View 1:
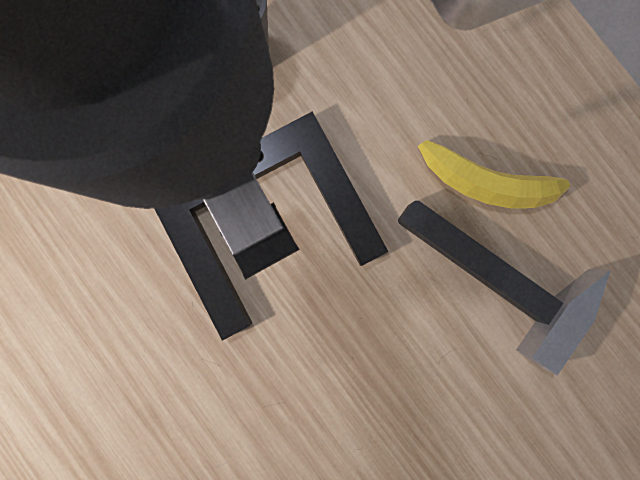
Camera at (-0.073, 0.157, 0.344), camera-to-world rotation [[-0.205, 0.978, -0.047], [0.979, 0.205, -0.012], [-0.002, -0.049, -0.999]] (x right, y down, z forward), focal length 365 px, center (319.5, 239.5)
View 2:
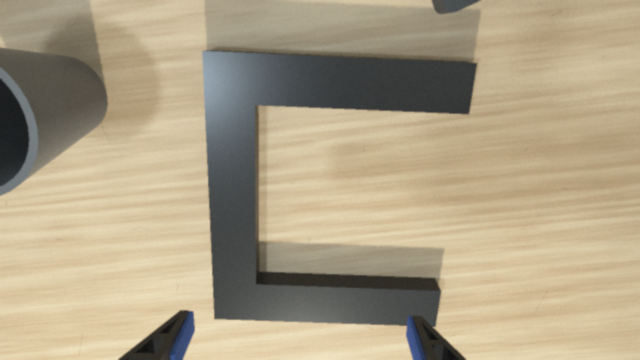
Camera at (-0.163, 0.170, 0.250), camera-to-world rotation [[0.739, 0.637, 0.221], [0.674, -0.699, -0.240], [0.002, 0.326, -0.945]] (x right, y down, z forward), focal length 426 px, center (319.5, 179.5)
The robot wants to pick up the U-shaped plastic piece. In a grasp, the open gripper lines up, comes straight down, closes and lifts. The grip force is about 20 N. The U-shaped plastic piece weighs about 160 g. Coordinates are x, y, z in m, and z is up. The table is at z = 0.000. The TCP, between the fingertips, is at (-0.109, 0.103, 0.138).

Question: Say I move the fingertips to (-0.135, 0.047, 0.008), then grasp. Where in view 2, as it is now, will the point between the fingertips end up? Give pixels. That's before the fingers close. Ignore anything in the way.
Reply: (219, 220)

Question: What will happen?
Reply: It's held firmly, and lifts cleanly.
